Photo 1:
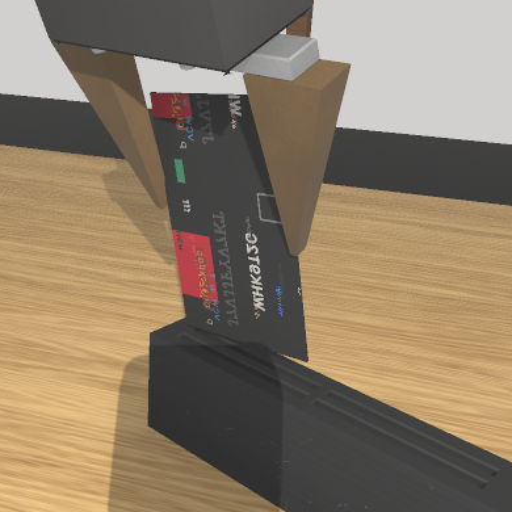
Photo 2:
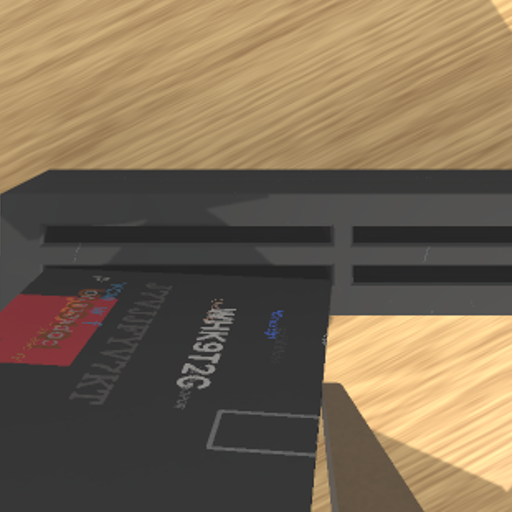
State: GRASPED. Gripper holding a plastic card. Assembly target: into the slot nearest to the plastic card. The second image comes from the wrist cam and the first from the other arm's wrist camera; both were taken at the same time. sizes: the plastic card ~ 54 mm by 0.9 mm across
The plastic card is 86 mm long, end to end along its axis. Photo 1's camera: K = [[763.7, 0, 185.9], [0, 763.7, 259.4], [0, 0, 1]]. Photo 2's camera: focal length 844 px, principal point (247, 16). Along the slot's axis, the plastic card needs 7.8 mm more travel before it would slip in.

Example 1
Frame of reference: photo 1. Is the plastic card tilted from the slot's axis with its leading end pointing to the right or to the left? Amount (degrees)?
10° right
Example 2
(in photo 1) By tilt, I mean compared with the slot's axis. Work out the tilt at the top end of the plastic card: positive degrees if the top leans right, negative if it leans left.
-10°
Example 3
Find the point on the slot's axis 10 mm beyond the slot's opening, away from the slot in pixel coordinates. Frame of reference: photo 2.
(182, 287)
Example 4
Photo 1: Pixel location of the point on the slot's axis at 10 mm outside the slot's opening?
(240, 337)
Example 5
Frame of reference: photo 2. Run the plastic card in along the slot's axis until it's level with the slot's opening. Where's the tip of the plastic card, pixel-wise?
(189, 266)
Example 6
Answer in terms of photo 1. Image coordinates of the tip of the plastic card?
(243, 342)
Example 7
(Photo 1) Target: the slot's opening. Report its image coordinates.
(238, 362)
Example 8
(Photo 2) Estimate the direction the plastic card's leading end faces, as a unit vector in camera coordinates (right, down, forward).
[0.13, -0.06, 0.99]
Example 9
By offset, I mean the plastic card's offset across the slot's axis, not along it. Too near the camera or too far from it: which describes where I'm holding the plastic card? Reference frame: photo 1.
Too far from it.
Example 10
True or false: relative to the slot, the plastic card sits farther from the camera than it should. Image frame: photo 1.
True
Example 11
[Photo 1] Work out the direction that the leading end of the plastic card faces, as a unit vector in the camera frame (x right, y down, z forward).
[0.14, 0.92, 0.37]
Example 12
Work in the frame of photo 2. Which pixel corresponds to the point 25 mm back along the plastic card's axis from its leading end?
(153, 333)
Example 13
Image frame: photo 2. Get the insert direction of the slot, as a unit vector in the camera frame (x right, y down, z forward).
[0.00, 0.06, 1.00]
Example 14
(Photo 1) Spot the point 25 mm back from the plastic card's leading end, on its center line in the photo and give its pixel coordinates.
(235, 276)
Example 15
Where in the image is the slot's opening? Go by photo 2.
(186, 274)
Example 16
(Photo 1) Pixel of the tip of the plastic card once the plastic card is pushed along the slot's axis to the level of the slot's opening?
(242, 361)
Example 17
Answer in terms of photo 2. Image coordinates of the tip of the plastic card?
(186, 275)
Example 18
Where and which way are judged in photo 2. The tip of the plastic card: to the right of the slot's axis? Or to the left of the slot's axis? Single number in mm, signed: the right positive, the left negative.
0.5
